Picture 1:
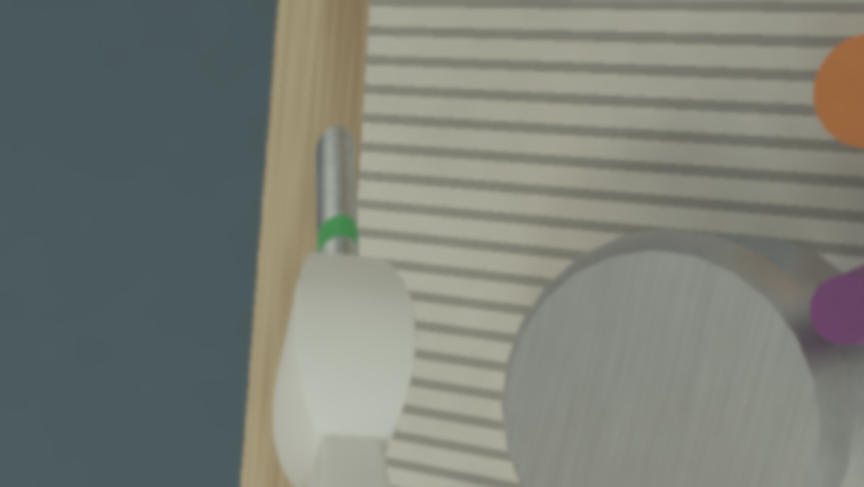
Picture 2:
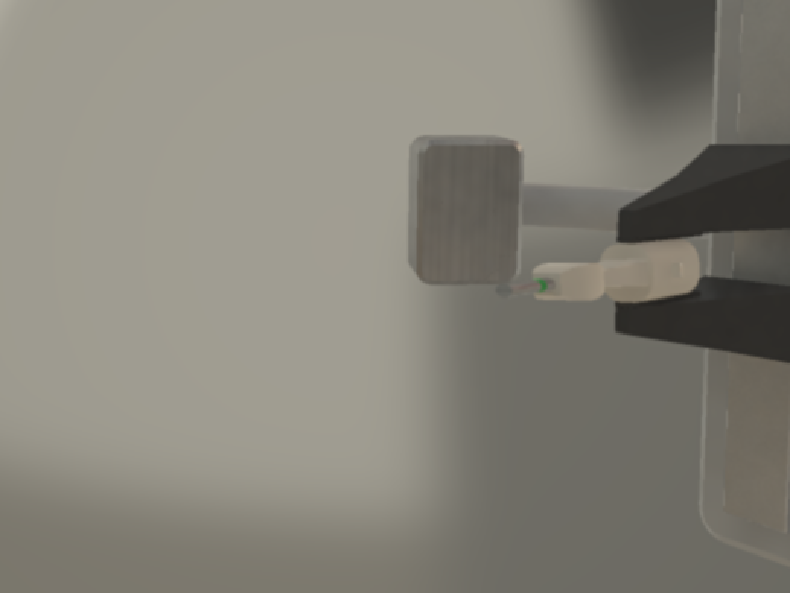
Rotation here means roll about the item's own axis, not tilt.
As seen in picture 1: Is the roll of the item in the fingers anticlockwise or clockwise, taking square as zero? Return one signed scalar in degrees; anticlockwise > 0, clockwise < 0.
-6.1

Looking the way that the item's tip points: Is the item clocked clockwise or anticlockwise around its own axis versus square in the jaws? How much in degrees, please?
6.1° clockwise
